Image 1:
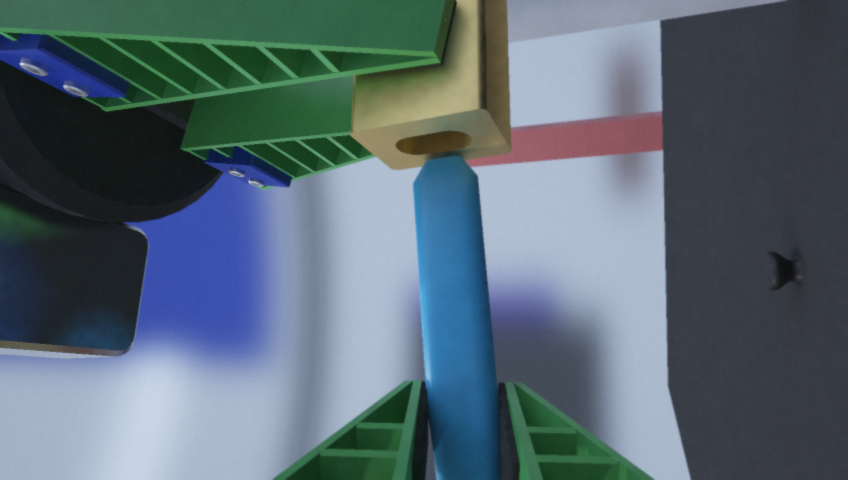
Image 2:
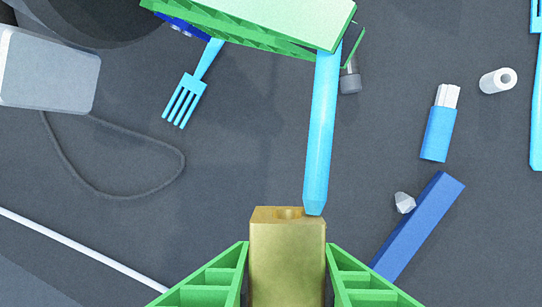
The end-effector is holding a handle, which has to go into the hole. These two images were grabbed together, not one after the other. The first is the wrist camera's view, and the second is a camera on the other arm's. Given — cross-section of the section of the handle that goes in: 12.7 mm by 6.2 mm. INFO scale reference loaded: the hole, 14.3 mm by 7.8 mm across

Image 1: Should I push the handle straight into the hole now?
Not yet. Swing the handle's rear end 4.6° to the left and 3.8° nearer to the camera, pivoting on its leading end. Twist it 7.0° anticlockwise, as seen from its rear end. Shift the handle 2.0 mm to the left and 6.8 mm nearer to the camera. Then guide it straight in.

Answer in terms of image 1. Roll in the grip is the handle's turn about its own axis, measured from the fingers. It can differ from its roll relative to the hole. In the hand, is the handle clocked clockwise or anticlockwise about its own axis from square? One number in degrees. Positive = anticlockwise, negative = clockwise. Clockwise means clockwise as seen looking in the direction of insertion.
+12.6
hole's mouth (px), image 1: (433, 143)
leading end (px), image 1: (443, 160)
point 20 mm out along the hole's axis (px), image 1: (432, 251)
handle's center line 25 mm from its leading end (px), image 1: (453, 290)
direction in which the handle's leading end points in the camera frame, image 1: [-0.07, -0.98, 0.20]
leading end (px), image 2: (313, 213)
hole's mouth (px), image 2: (286, 214)
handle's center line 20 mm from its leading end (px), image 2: (320, 138)
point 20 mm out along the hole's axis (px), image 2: (287, 139)
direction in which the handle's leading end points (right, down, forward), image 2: [-0.10, 0.99, -0.03]
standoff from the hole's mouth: 0.5 mm
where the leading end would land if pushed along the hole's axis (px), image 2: (313, 214)
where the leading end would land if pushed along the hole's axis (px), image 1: (443, 158)

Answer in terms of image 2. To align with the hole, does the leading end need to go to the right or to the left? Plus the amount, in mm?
7.0 mm left

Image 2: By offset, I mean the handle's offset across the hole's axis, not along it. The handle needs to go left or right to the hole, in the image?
Left

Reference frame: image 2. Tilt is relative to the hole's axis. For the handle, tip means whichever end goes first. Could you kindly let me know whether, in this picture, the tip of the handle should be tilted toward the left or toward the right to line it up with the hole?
The tip should be tilted toward the right.

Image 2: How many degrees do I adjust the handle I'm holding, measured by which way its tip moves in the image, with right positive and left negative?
5.0°
